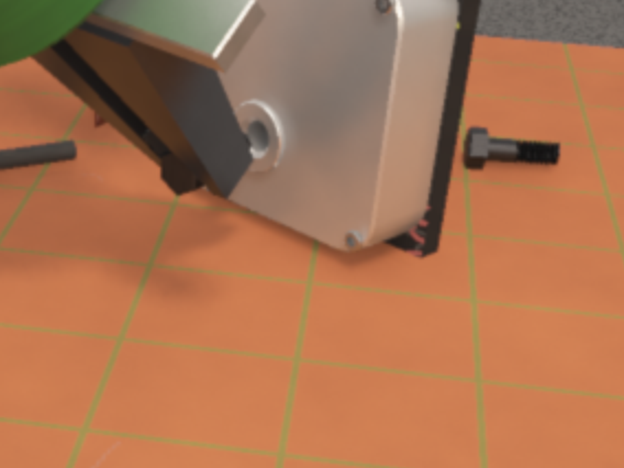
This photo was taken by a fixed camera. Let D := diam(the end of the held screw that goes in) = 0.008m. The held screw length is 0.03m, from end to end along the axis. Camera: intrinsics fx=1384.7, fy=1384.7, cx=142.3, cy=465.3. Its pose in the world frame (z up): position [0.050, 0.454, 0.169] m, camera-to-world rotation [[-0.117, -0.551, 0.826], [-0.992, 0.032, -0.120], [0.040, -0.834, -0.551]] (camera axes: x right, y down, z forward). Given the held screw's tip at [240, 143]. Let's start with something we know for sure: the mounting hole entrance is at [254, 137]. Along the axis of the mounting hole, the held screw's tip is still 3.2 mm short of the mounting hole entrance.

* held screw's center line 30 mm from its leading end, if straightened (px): [164, 165]

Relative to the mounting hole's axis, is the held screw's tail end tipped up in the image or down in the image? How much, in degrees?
down, 5°

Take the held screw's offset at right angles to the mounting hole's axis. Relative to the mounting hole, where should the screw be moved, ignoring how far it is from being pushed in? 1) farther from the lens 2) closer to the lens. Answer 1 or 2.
2

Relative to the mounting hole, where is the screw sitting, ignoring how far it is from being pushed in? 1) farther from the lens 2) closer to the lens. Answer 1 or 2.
1
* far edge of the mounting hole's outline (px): [243, 140]

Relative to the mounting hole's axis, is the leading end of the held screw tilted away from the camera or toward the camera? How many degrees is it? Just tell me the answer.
away, 8°
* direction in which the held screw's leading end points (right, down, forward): [0.63, -0.42, 0.65]

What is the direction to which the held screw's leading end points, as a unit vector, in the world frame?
[0.70, -0.72, 0.02]
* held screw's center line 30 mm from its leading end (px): [177, 172]

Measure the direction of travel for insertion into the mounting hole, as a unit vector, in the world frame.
[0.57, -0.82, 0.00]
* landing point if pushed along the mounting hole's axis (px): [248, 141]
